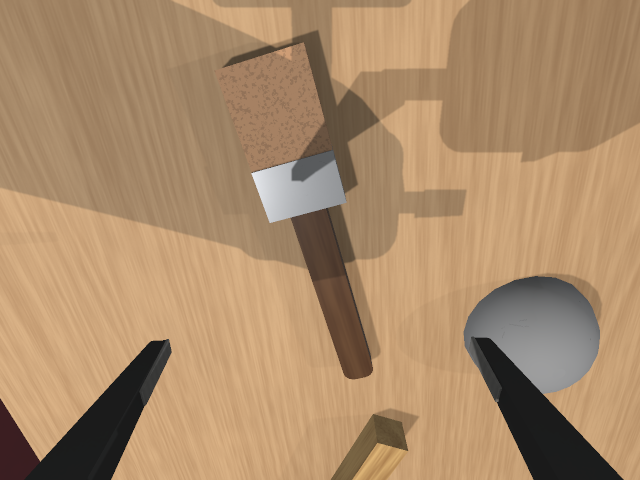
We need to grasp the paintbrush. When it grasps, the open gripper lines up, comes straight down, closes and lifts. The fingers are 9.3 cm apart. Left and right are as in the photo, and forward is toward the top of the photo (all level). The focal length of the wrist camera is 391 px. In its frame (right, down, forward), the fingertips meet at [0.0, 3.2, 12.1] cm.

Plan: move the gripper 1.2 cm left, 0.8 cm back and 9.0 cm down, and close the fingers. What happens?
It's held firmly, and lifts cleanly.

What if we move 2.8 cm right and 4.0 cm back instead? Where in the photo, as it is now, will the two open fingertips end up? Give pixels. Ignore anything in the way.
[268, 433] and [528, 431]

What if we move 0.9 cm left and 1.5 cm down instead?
[160, 316] and [429, 314]

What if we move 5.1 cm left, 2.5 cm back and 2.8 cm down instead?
[77, 347] and [309, 345]

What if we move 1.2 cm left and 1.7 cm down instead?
[153, 312] and [419, 310]
